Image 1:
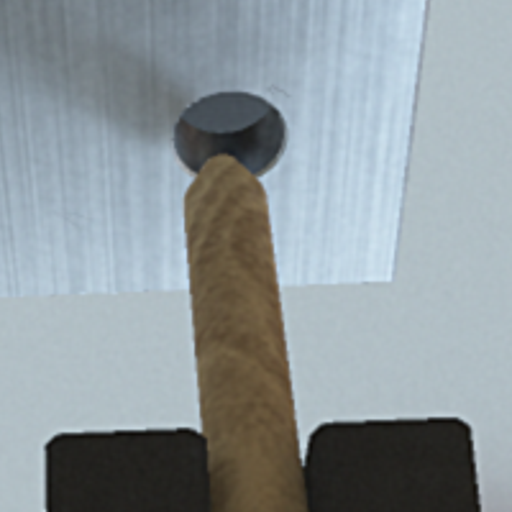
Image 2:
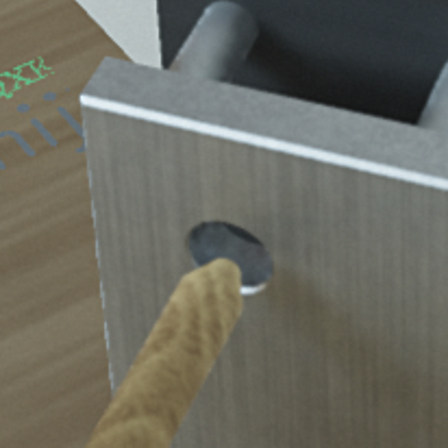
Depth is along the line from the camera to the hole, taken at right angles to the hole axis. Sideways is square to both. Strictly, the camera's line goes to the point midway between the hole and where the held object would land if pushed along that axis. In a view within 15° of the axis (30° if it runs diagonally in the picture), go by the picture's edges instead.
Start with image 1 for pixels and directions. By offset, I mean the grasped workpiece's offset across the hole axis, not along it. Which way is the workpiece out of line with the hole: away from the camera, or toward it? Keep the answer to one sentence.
It is out of line away from the camera.

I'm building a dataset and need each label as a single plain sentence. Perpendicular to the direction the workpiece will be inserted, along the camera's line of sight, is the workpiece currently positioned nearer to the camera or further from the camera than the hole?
It is positioned further from the camera.

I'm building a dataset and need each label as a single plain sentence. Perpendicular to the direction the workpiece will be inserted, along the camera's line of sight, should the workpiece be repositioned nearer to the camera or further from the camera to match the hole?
It should be repositioned nearer to the camera.

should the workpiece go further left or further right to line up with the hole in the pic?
further right
